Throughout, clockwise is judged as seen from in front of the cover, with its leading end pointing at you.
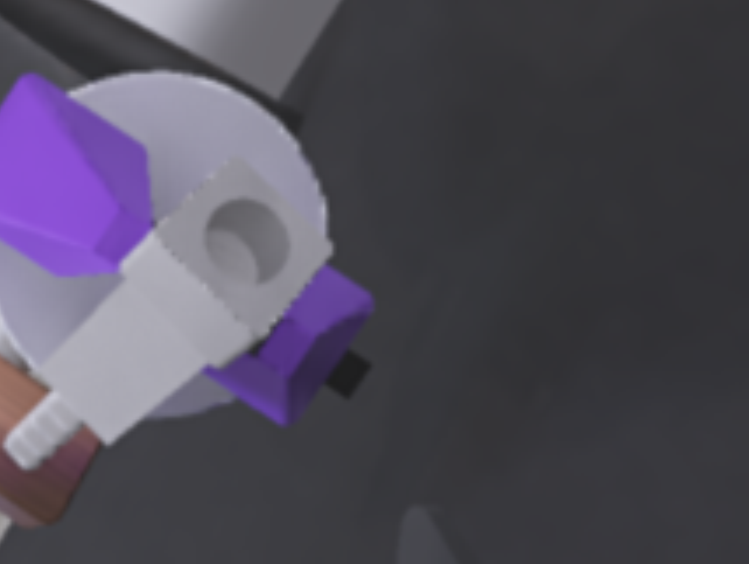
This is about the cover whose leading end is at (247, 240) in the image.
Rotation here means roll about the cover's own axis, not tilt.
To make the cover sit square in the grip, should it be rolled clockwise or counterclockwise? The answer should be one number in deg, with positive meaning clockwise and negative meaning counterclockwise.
-16
